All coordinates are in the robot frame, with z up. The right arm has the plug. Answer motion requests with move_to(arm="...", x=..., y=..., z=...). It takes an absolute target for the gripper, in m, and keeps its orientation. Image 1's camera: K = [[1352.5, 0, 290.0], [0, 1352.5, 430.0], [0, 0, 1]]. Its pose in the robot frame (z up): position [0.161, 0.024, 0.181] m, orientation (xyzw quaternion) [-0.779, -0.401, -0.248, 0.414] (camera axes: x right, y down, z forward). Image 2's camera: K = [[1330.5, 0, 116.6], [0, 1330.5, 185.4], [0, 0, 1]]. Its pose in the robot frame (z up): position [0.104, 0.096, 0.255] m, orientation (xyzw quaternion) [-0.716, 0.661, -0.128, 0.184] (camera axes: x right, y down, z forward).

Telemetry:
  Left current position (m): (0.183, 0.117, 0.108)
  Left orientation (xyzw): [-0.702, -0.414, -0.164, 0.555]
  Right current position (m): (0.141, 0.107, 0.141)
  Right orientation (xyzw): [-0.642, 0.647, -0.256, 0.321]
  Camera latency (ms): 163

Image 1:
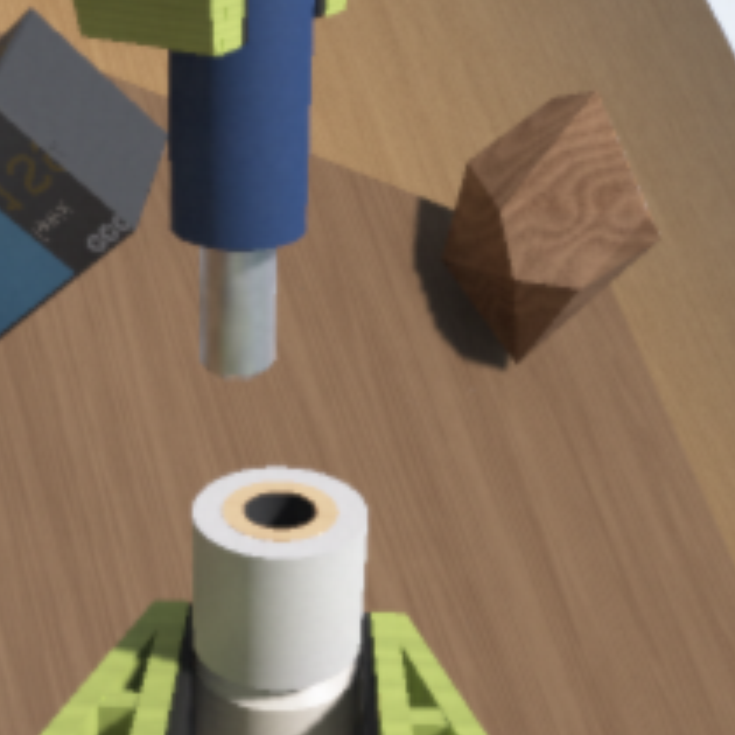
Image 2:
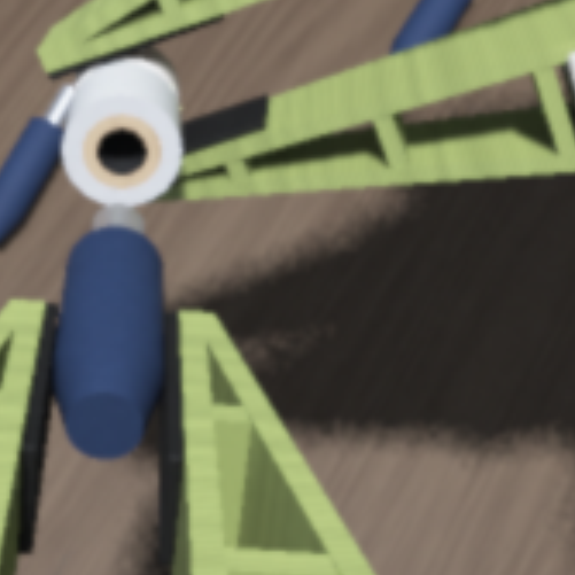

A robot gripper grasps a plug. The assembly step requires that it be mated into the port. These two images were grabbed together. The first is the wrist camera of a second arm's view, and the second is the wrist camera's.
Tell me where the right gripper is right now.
(0.141, 0.107, 0.141)
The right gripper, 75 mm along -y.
move_to(arm="right", x=0.141, y=0.032, z=0.141)
